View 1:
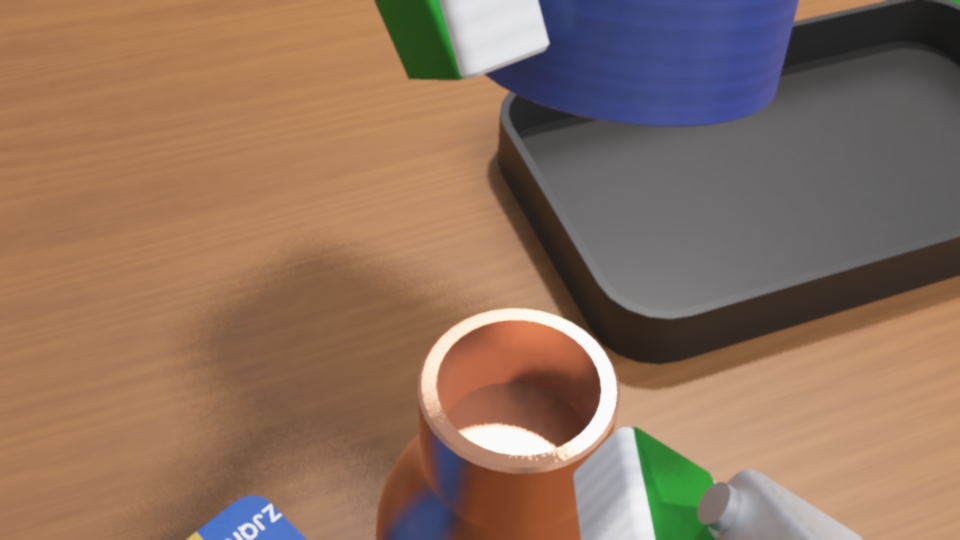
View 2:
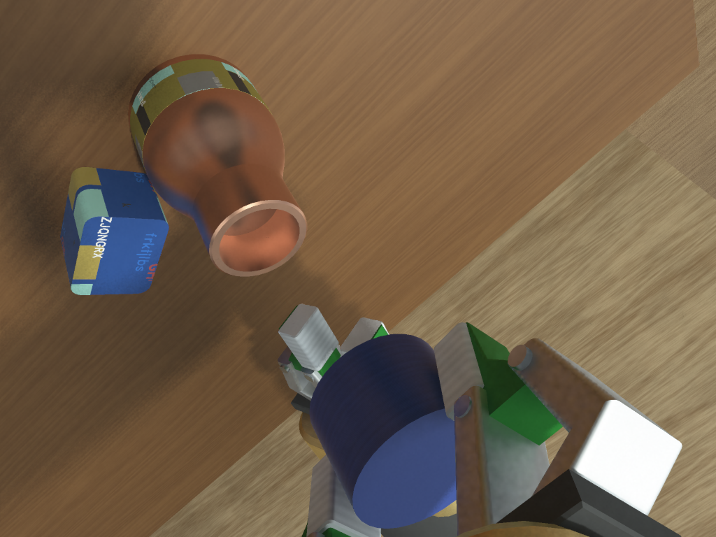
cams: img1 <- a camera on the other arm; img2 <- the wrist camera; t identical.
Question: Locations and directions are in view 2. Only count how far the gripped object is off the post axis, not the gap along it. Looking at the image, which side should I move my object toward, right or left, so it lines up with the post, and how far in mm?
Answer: Left, 9.1 mm
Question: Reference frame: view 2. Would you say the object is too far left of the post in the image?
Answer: No
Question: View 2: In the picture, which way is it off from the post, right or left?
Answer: right
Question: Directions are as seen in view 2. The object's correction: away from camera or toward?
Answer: Away from the camera.
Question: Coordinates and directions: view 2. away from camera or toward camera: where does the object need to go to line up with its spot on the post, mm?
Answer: away from camera, 0.8 mm
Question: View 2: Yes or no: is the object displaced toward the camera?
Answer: Yes
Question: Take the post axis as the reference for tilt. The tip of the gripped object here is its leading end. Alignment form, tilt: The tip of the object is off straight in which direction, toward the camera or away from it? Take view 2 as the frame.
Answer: The tip is off straight by 16° away from the camera.
